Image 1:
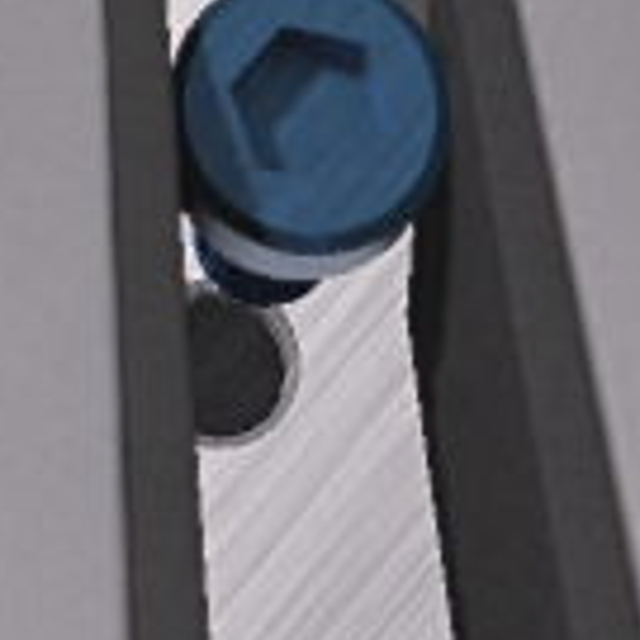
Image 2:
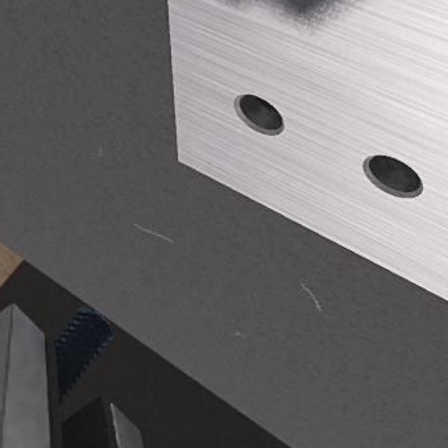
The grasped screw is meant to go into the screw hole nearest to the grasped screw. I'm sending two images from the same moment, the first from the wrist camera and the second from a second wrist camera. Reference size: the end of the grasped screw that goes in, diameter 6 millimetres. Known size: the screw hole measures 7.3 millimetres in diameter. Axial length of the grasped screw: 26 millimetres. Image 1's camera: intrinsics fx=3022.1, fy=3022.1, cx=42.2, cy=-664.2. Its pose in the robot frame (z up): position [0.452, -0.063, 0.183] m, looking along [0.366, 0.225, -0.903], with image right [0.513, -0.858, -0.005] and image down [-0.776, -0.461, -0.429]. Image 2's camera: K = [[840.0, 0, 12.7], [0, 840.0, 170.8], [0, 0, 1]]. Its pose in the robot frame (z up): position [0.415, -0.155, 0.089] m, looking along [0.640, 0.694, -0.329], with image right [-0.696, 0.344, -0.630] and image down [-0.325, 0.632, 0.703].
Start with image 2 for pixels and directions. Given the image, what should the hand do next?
It's lined up and straight, so push it straight in.
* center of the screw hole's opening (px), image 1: [218, 361]
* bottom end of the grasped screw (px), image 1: [264, 233]
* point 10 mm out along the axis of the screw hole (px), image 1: [228, 336]
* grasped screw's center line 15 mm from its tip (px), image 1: [288, 164]
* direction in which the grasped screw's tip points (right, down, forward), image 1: [0.01, 0.43, 0.90]
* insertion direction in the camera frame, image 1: [0.01, 0.43, 0.90]
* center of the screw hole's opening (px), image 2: [258, 115]
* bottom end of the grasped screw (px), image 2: [98, 319]
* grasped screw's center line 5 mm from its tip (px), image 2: [75, 348]
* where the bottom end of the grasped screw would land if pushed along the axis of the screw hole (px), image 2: [258, 115]
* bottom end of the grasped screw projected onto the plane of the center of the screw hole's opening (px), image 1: [216, 358]
